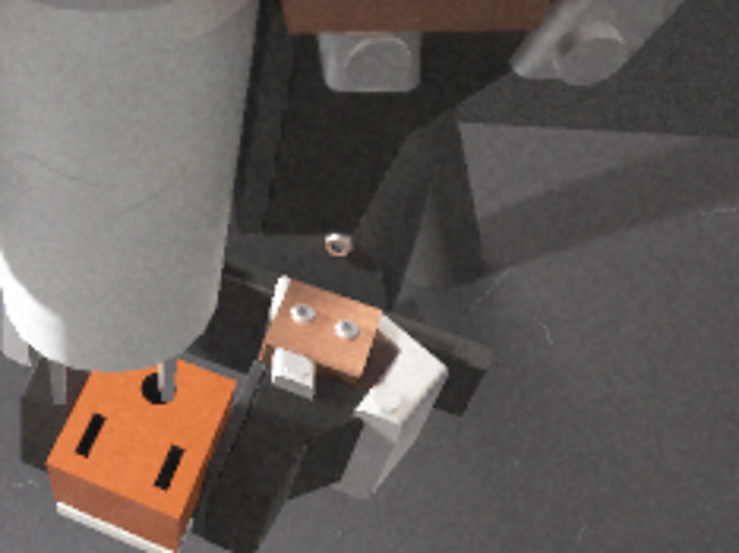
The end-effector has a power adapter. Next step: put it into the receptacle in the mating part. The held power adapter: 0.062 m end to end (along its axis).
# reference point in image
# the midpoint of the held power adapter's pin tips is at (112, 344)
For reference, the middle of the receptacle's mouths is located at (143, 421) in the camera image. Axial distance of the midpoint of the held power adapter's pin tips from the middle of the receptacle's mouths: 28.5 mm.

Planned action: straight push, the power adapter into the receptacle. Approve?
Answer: Not yet. Tilt the power adapter's rear end 3° closer to the camera, pivoting on its leading end. Twist it 26° clockwise, as seen from its rear end. Move the power adapter 4 mm right and 2 mm farther from the camera. Then push it straight in.
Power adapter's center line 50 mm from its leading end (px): (106, 29)
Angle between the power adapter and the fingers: 0°
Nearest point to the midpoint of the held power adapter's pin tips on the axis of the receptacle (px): (143, 328)
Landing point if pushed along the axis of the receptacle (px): (117, 435)
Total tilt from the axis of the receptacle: 3°
